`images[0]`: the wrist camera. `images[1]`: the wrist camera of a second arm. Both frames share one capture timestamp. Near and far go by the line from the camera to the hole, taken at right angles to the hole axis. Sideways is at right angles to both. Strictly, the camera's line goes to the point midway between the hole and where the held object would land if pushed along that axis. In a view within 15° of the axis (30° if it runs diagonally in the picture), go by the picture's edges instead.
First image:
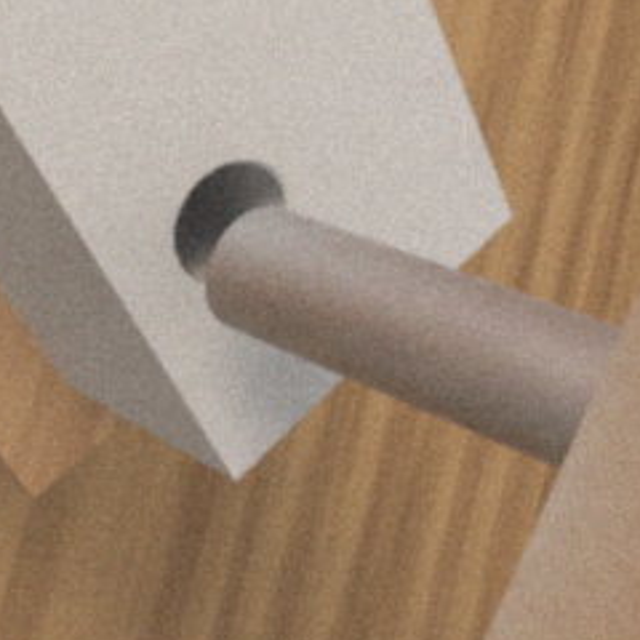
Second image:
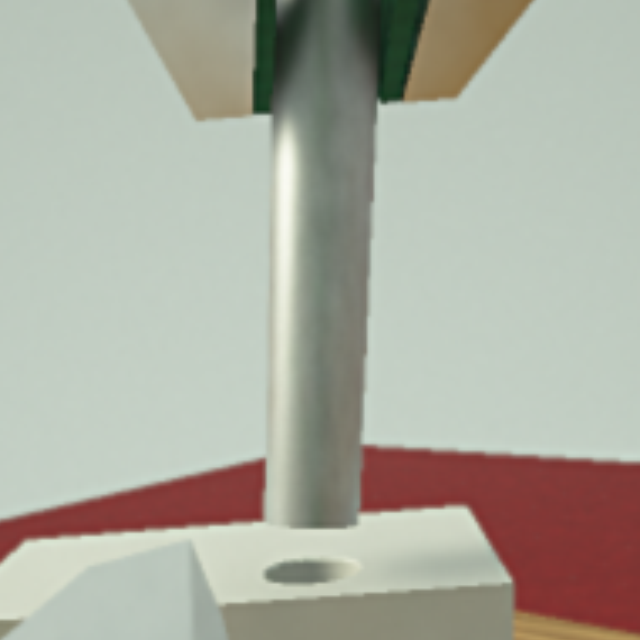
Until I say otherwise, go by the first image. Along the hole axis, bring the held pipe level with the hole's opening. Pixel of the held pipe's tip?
[213, 249]
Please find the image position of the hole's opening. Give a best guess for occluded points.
[235, 225]
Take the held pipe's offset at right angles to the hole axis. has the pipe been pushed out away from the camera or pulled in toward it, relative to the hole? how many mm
pulled in toward the camera, 1.1 mm
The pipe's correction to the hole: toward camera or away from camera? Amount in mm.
Away from camera, 1.1 mm.
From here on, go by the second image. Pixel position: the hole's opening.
[311, 569]
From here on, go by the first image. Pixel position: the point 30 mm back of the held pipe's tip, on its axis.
[521, 370]
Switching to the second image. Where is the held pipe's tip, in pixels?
[311, 522]
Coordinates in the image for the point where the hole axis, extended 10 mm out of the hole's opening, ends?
[305, 491]
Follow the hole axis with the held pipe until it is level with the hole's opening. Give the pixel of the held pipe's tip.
[315, 575]
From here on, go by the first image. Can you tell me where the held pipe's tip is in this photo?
[257, 267]
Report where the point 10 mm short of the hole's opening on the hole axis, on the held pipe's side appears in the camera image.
[301, 250]
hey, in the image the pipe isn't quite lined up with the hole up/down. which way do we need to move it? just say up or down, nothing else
up
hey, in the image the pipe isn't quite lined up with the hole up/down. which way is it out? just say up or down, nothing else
down
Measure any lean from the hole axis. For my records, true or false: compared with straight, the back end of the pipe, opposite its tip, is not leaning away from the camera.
False
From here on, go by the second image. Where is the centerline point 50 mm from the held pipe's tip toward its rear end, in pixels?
[325, 54]
